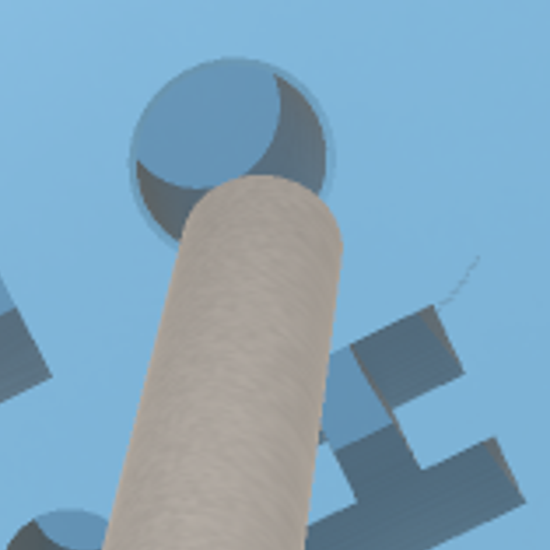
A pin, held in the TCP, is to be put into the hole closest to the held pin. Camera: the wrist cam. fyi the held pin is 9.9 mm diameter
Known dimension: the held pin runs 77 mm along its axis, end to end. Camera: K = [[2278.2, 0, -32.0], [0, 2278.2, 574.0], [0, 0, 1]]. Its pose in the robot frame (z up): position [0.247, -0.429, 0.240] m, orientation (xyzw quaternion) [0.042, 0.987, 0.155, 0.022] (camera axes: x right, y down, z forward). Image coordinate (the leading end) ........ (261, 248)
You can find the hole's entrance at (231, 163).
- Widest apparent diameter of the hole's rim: 194 px
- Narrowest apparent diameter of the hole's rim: 187 px
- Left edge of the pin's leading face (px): (181, 241)
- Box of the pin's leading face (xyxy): [181, 175, 342, 318]
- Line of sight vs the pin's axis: 28°
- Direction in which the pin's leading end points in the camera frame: [0.19, -0.58, 0.79]
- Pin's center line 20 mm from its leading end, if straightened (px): (296, 313)
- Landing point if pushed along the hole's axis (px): (240, 208)

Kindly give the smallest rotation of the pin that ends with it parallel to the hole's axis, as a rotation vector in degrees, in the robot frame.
[17, -11, 0]

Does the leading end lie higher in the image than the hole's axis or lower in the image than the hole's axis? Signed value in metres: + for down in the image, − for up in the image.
+0.0031

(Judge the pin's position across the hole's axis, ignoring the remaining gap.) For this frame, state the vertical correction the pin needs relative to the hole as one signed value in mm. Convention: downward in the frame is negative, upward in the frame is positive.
+3.1 mm

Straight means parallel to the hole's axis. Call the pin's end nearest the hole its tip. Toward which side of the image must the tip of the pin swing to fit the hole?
Left

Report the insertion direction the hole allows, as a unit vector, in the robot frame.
[0.00, 0.00, -1.00]

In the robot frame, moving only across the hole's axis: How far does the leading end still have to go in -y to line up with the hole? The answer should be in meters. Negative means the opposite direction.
+0.0031

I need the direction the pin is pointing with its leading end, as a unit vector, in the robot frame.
[-0.19, -0.29, -0.94]

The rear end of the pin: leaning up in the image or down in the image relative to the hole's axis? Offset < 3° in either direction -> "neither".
Down

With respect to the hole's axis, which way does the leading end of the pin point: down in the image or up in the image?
Up

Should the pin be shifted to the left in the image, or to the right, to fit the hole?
It should be shifted to the left.

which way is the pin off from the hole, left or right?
right
